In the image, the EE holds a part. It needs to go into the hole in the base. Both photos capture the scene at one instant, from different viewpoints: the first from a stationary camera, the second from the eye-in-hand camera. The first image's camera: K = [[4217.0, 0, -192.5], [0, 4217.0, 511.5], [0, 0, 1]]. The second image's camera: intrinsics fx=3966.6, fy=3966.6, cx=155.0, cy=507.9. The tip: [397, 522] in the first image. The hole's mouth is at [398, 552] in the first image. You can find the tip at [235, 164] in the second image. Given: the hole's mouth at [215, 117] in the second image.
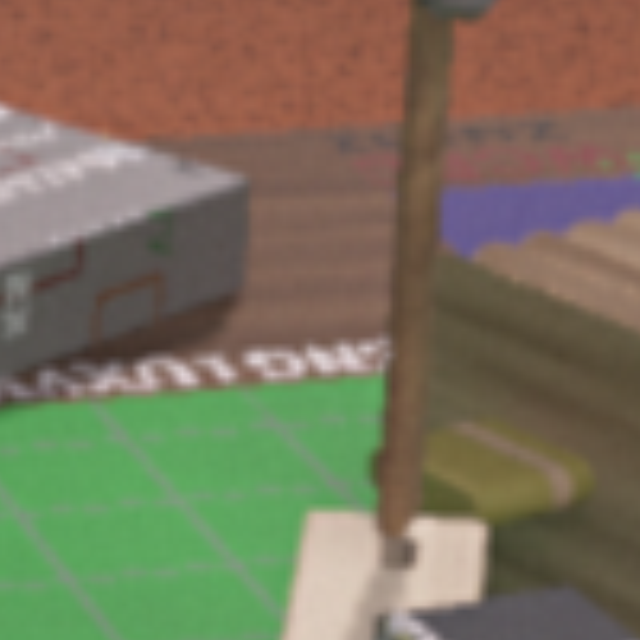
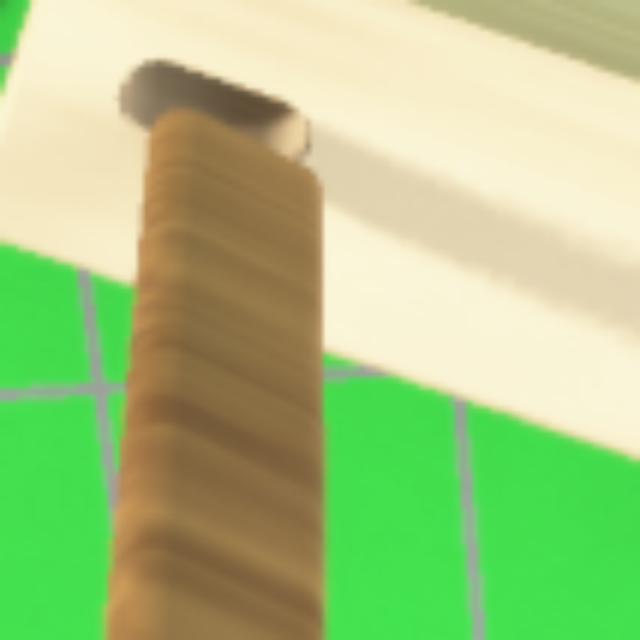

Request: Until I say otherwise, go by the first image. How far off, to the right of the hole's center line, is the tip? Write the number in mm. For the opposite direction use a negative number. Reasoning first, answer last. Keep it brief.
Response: Tip at [397, 522], hole at [398, 552]
Gap along the axis ≈ 4.2 mm
Pushed straight in, it lands at [394, 557]
Its miss has a component of 3.4 px left
Scale that way ≈ 9.13 px/mm
Offset = 3.4 / 9.13 = 0.4 mm
=> -0.4
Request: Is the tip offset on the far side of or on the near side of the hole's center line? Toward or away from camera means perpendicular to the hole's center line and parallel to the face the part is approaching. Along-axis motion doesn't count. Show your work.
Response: The first image: tip at [397, 522], hole at [398, 552]
The second image: tip at [235, 164], hole at [215, 117]
Let g be the gap along the axis, d the offset away from the first image's camera, and s the offset to the right in the first image
s ≈ -0.4 mm
In the first image it looks 3.3 mm out along the axis: 0.92 g + 0.39 d = 3.3
In the second image it looks 1.5 mm across the axis (right is positive): -0.99 d + 0.13 s = 1.5
Solving: g = 4.3 mm, d = -1.6 mm
=> Near side
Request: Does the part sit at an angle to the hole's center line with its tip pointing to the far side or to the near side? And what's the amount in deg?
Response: Far side, 3 degrees
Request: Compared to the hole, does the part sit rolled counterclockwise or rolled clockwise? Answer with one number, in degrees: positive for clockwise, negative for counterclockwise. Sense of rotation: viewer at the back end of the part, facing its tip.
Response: 10
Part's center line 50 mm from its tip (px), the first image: [427, 93]
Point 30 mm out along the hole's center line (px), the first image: [416, 296]
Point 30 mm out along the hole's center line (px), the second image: [166, 371]
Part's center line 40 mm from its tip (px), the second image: [220, 550]
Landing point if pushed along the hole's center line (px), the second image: [241, 133]
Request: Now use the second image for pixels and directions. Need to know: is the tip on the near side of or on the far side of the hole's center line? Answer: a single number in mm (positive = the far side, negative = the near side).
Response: 0.6
